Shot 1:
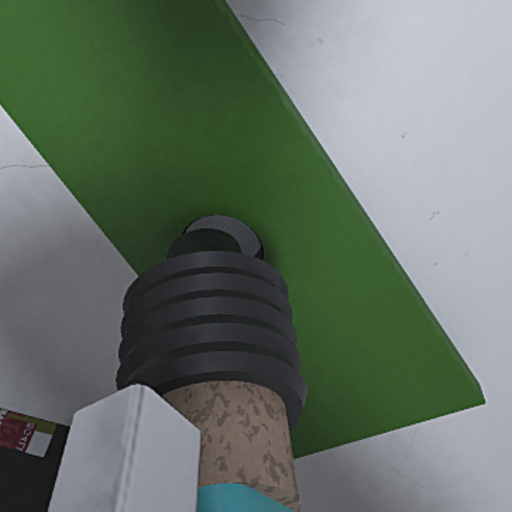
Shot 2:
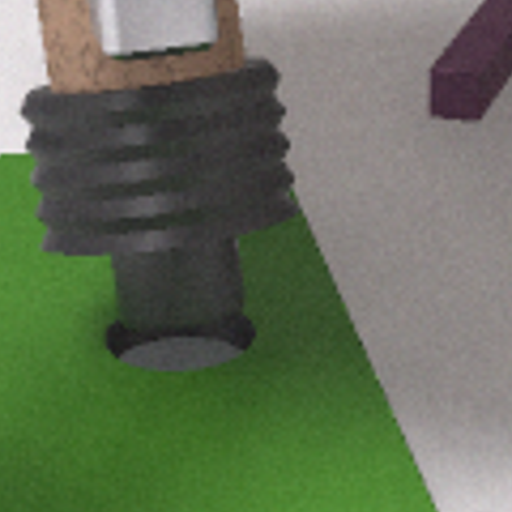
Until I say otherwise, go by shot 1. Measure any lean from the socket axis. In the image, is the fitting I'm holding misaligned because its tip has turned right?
No
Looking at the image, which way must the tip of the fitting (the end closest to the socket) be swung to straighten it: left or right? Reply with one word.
right
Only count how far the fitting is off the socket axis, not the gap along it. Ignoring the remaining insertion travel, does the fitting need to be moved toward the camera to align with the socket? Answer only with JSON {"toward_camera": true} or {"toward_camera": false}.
{"toward_camera": false}
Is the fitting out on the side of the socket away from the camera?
No
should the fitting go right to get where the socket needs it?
yes
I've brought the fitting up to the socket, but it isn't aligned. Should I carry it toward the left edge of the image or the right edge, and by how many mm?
The right edge, 3 mm
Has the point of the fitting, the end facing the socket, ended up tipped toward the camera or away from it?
Toward the camera
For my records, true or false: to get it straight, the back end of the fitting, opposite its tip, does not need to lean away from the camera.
True
